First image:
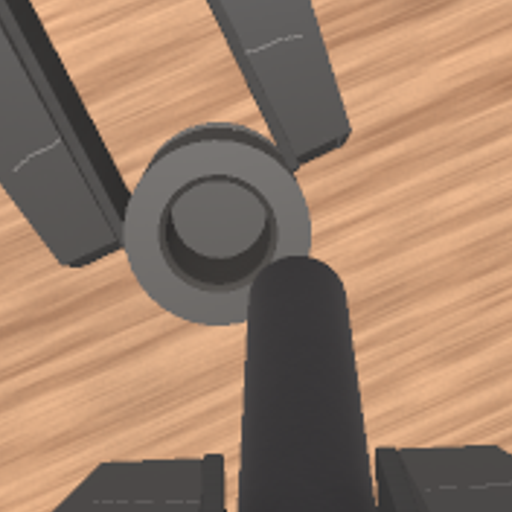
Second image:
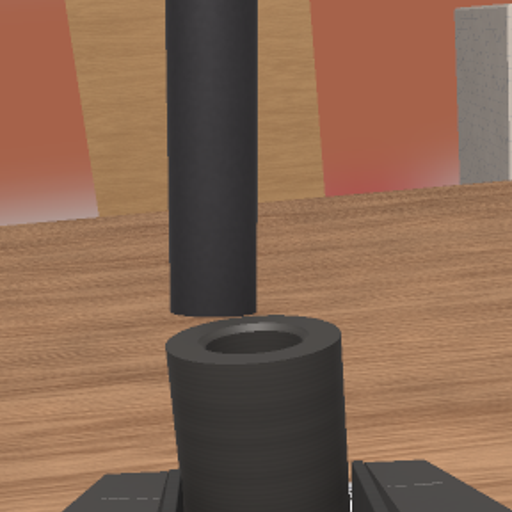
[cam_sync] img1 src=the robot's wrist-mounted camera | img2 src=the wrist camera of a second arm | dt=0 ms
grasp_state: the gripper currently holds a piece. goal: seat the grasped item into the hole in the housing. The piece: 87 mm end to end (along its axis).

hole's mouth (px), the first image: [218, 234]
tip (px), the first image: [297, 302]
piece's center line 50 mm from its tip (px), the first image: [305, 489]
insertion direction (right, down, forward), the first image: [-0.11, -0.17, 0.98]
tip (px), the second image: [213, 311]
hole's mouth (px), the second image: [253, 337]
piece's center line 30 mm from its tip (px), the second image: [211, 59]
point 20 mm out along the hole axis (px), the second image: [238, 161]
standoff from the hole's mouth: 0.9 mm
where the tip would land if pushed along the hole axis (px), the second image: [214, 318]
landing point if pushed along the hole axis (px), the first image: [297, 301]
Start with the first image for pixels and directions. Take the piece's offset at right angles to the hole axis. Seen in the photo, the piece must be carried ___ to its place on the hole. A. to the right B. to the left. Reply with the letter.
B
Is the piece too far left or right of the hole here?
right
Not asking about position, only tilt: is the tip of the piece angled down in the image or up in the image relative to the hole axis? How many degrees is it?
up, 8 deg
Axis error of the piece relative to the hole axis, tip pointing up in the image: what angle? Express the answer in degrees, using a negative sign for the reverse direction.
8
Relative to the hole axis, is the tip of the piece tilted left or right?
right
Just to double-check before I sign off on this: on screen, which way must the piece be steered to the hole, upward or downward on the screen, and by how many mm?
Upward, 7.6 mm
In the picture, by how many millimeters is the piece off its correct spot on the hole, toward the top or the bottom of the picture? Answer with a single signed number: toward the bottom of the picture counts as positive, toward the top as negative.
+7.6 mm
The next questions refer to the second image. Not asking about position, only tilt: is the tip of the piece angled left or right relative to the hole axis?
left
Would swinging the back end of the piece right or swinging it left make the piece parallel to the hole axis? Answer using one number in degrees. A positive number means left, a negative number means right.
5
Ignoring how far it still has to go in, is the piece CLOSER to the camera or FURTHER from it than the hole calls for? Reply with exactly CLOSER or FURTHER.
FURTHER
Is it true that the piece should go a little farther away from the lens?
No
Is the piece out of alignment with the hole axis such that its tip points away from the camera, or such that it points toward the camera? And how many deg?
toward, 6 deg
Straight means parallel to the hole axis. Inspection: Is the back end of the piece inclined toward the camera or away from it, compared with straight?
The back end is inclined 6° away from the camera.
